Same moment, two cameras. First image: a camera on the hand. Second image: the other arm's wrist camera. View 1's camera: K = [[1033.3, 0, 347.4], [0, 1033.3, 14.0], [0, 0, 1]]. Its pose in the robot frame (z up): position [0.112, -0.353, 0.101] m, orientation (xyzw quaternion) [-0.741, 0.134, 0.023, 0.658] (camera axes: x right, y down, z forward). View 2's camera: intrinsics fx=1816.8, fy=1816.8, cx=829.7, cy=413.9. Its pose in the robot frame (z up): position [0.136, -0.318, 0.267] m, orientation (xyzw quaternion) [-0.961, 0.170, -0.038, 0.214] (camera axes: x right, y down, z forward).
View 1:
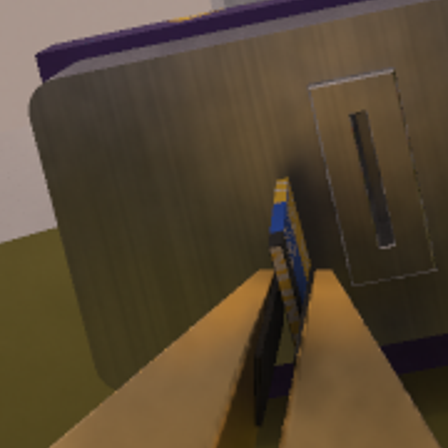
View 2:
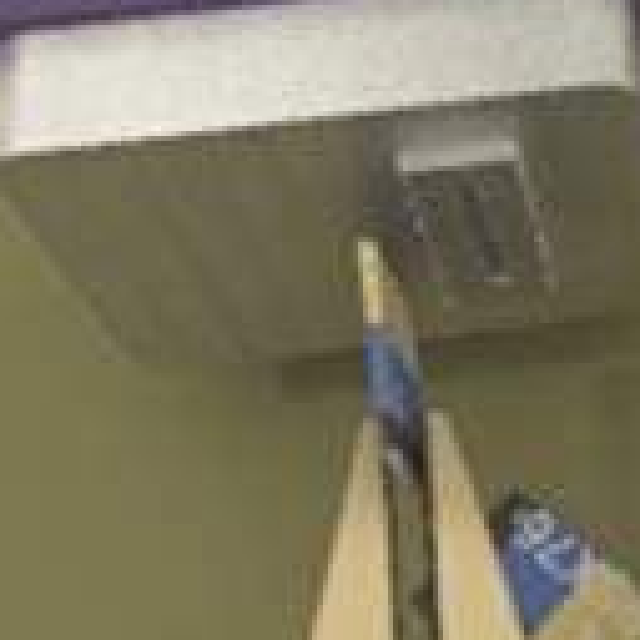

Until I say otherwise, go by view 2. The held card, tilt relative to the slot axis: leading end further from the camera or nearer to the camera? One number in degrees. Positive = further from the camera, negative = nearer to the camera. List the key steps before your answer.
Leading end at (386, 281)
30 mm back along its center line: (409, 471)
If it were straight, that would be at (396, 471)
The difference has a component of 0.7 px further from the camera
At about 3.04 px/mm, that's 0.7 / 3.04 = 0.2 mm
Its back end leans asin(0.2 / 30) = 0° that way
Answer: 0
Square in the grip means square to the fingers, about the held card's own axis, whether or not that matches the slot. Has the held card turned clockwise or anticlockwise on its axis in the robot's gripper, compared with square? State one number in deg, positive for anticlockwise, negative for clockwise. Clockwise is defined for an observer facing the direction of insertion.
13
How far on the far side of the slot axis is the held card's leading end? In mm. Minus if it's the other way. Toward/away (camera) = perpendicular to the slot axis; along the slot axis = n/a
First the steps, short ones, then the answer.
View 2: leading end at (386, 281), slot at (482, 236)
View 1: leading end at (298, 242), slot at (372, 180)
Let g be the gap along the axis, d the offset away from view 2's camera, and s the offset to the right in view 2
s ≈ -13.6 mm
In view 2 it looks 5.7 mm out along the axis: 0.85 g + 0.52 d + 0.02 s = 5.7
In view 1 it looks 11.2 mm out along the axis: 0.3 g + 0.95 d - 0.07 s = 11.2
Solving: g = 0.5 mm, d = 10.6 mm
Answer: 10.6
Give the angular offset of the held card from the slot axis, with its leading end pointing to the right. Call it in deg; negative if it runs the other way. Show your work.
Leading end at (386, 281)
30 mm back along its center line: (409, 471)
If it were straight, that would be at (396, 471)
The difference has a component of 13.5 px to the right
At about 7.51 px/mm, that's 13.5 / 7.51 = 1.8 mm
Its back end leans asin(1.8 / 30) = 3° that way, so its leading end points to the left
Answer: -3
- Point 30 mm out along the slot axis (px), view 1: (371, 242)
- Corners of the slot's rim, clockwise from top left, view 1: (350, 115), (365, 111), (394, 244), (379, 248)
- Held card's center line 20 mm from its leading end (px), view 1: (296, 288)
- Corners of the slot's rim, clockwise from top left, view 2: (455, 190), (476, 187), (506, 278), (487, 281)
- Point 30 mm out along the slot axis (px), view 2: (496, 428)
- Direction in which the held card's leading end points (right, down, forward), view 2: [-0.20, -0.89, 0.40]
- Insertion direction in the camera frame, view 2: [-0.15, -0.90, 0.42]
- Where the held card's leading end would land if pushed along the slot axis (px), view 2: (386, 279)
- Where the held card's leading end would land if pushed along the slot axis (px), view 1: (299, 241)
